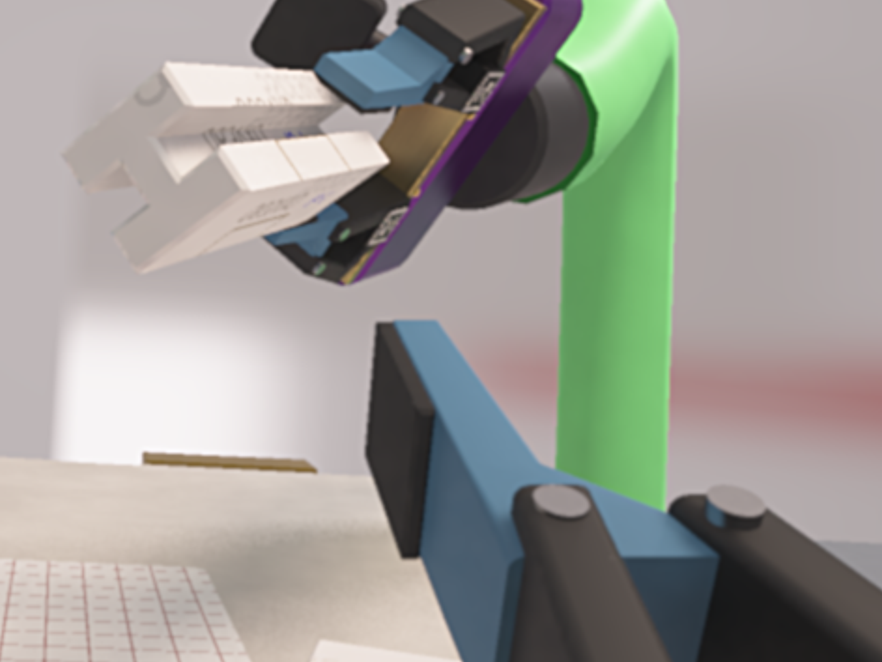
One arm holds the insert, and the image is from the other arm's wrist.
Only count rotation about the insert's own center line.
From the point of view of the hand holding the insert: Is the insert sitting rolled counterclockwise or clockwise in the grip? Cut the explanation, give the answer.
counterclockwise

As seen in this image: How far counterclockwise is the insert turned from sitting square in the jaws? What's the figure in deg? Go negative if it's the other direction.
-19

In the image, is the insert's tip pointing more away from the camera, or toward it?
toward
